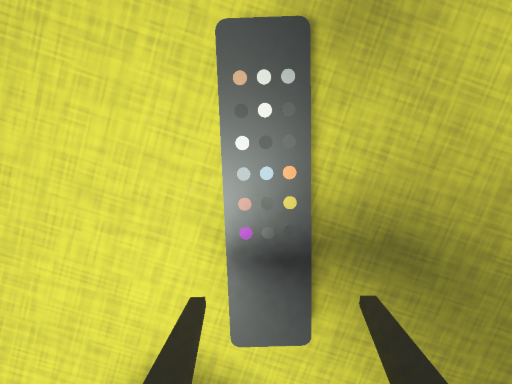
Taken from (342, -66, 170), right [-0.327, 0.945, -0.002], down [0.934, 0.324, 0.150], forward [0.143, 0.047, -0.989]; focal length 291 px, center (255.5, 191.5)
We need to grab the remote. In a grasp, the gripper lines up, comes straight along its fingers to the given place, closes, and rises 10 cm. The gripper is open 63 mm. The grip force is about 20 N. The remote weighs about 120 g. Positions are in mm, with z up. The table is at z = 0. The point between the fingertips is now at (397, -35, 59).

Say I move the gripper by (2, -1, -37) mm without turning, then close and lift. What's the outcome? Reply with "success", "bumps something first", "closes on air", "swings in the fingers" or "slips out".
closes on air

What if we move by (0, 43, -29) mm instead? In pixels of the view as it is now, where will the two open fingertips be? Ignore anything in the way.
(294, 296) and (416, 295)

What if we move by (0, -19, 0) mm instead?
(160, 286) and (315, 284)

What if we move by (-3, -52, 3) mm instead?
(80, 258) and (241, 256)
